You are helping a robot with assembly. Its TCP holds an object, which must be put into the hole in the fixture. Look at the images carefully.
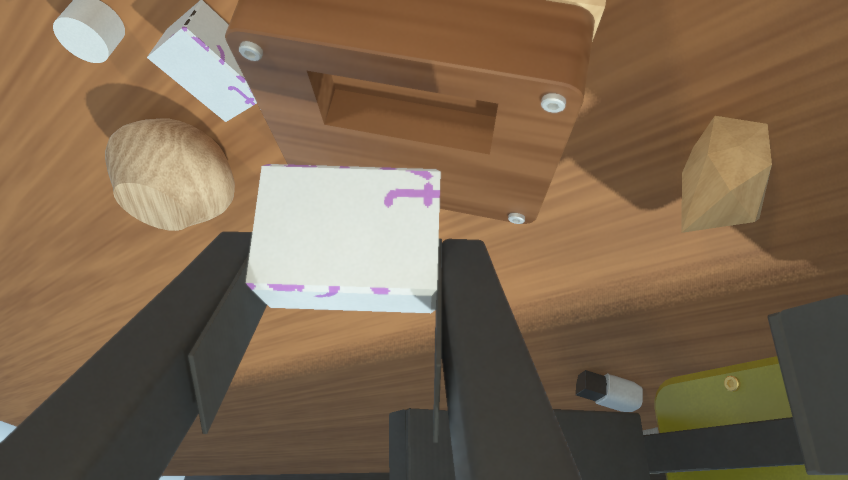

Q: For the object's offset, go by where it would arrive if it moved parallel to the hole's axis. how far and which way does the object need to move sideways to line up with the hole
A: 6 mm right
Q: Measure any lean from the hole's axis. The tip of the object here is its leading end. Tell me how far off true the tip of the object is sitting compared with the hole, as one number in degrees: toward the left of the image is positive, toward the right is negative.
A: 10.0°
